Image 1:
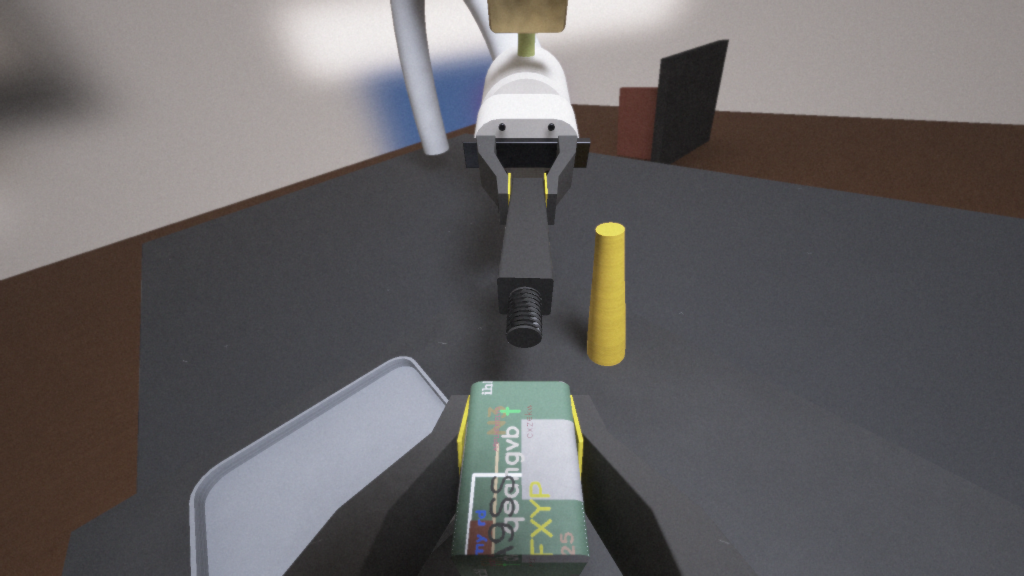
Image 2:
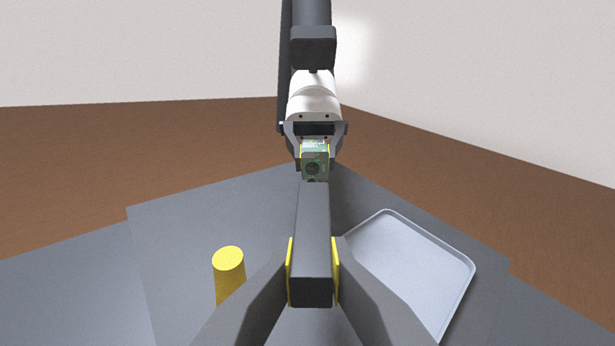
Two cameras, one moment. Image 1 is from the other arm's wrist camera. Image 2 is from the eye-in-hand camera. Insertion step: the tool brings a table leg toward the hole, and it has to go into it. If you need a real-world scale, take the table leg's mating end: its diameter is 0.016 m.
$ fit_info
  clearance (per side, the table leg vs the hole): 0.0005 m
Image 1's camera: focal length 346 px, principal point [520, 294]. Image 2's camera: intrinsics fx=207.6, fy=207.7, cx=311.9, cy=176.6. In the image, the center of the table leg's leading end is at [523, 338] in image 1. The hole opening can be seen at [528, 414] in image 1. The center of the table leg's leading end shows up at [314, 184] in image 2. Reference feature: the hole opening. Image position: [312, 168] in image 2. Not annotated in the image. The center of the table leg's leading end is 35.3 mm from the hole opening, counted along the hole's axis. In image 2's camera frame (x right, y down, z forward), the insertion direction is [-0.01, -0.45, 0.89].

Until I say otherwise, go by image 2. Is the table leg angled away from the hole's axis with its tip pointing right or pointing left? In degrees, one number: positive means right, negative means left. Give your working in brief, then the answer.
Tip at [314, 184]
50 mm back along its center line: [313, 211]
If it were straight, that would be at [315, 215]
The difference has a component of 1.8 px left
At about 1.31 px/mm, that's 1.8 / 1.31 = 1.4 mm
Its rear end leans asin(1.4 / 50) = 2° that way, so its tip points right
Final answer: 2
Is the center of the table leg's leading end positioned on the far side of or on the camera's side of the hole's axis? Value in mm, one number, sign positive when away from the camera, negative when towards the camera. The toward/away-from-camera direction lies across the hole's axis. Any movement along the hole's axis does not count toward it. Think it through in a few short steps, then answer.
Image 2: tip at [314, 184], hole at [312, 168]
Image 1: tip at [523, 338], hole at [528, 414]
Let g be the gap along the axis, d the offset away from image 2's camera, and s the offset to the right in image 2
s ≈ 1.4 mm
In image 2 it looks 15.5 mm out along the axis: 0.41 g + 0.91 d - 0.01 s = 15.5
In image 1 it looks 30.6 mm out along the axis: 0.88 g - 0.48 d + 0.02 s = 30.6
Solving: g = 35.4 mm, d = 1.1 mm
Final answer: 1.1
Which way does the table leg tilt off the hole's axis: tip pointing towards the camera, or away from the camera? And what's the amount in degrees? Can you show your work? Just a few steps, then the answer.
If it were straight, the table leg would be seen about 29° from end-on
It's seen about 25° from end-on
Its rear end leans 29 - 25 = 4° towards the camera, so its tip points away from the camera
Final answer: Away, 4°
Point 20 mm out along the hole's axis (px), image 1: [527, 366]
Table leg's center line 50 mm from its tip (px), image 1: [526, 260]
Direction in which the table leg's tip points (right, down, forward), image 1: [-0.03, 0.73, -0.69]
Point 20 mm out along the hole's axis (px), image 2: [312, 176]
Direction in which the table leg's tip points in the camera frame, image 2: [0.02, -0.38, 0.92]
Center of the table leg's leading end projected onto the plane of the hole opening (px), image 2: [313, 169]
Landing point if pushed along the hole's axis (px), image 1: [524, 415]
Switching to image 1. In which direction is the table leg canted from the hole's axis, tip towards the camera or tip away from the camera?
Away
